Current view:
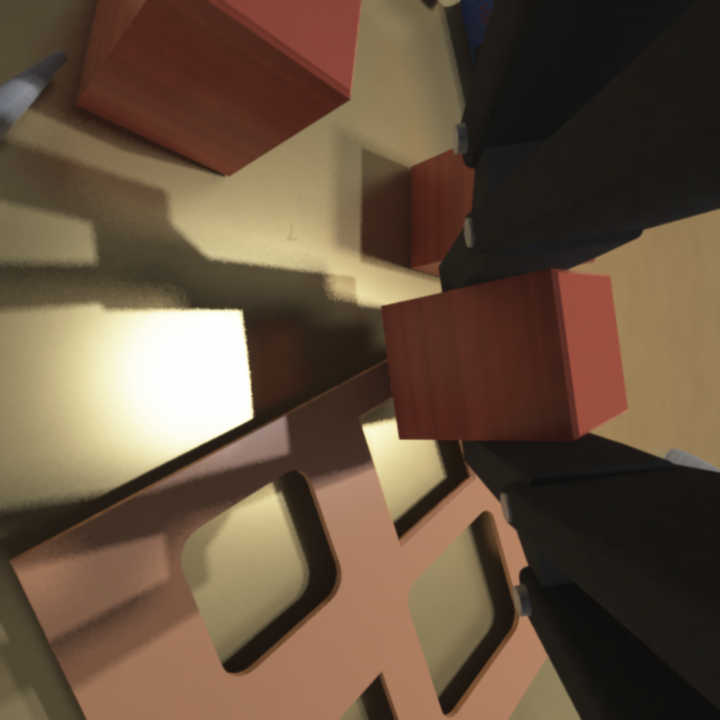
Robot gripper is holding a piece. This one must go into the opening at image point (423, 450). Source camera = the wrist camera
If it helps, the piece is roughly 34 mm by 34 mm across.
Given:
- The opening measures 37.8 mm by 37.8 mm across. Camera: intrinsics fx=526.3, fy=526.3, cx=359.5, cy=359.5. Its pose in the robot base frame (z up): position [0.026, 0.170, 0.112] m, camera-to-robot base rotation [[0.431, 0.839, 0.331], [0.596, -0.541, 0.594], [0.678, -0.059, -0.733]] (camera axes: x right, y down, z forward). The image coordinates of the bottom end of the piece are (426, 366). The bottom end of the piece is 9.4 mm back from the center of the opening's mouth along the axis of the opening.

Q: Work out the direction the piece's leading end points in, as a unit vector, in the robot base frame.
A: [-0.01, -0.09, -1.00]
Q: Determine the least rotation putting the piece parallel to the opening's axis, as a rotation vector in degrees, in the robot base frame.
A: [5, -1, 0]
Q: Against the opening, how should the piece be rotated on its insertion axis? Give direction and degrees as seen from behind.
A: Anticlockwise 14°
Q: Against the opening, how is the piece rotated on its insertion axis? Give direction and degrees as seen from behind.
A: Clockwise 14°
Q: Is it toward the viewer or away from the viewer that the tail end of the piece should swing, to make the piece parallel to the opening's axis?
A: Toward
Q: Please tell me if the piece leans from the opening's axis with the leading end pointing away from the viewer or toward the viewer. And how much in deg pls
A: Toward, 4°
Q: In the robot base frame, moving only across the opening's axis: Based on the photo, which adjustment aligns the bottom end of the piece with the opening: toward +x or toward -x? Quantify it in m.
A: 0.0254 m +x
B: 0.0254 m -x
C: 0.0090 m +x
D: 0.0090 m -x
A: A
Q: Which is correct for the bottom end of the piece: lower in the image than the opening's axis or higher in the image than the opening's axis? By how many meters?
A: Higher, 0.0242 m
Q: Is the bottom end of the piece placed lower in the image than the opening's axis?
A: No
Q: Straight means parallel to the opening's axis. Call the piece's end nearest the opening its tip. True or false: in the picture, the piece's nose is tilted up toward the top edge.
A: False
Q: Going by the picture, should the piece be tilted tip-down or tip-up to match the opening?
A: tip-up
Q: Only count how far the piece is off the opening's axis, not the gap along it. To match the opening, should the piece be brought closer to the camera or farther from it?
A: Farther
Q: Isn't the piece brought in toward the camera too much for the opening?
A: Yes
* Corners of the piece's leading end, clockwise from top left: (381, 309), (449, 307), (464, 414), (397, 435)
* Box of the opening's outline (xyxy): [362, 369, 473, 542]
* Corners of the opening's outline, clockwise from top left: (362, 419), (443, 369), (473, 476), (401, 542)
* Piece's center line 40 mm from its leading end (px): (571, 350)
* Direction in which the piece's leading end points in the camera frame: [-0.73, 0.10, 0.68]
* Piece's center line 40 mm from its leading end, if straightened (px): (565, 357)
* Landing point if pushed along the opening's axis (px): (400, 367)
